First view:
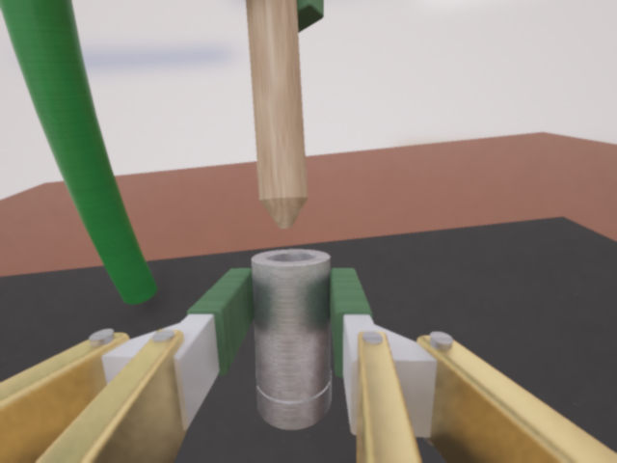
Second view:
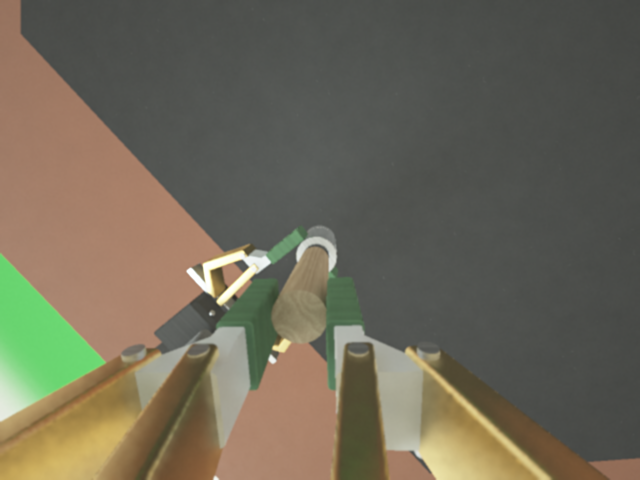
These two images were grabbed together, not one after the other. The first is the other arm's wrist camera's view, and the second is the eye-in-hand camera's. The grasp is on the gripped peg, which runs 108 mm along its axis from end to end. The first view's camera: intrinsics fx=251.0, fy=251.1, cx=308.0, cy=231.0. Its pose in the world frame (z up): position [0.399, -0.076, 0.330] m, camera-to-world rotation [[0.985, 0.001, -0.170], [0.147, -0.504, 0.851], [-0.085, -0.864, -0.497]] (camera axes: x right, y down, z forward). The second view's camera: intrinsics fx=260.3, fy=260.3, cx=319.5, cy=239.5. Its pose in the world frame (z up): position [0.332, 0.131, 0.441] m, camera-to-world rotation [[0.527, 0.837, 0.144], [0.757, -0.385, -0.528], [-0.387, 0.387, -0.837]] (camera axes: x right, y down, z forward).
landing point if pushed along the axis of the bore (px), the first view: (286, 255)
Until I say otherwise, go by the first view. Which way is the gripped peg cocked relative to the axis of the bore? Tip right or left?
right
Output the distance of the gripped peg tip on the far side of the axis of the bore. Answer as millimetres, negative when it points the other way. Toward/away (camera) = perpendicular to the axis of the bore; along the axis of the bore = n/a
2.1
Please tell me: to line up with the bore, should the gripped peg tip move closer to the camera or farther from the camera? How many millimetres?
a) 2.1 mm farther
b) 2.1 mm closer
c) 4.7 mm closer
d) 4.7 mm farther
b
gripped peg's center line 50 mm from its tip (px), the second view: (311, 274)
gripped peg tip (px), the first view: (285, 228)
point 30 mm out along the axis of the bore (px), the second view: (314, 267)
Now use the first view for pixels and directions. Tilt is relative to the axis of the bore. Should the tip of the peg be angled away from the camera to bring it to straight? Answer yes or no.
yes
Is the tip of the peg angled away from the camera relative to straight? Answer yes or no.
no
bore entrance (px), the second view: (316, 256)
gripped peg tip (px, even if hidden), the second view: (315, 257)
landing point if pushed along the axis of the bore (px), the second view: (316, 253)
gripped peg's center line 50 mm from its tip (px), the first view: (278, 109)
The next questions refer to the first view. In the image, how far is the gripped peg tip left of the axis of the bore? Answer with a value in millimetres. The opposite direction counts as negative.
2.0
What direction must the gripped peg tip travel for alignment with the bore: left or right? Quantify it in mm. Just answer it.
right, 2.0 mm
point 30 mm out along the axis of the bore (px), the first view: (289, 185)
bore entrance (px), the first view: (291, 255)
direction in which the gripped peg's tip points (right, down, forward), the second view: [0.04, -0.14, 0.99]
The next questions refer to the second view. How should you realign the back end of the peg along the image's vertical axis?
Tilt it down
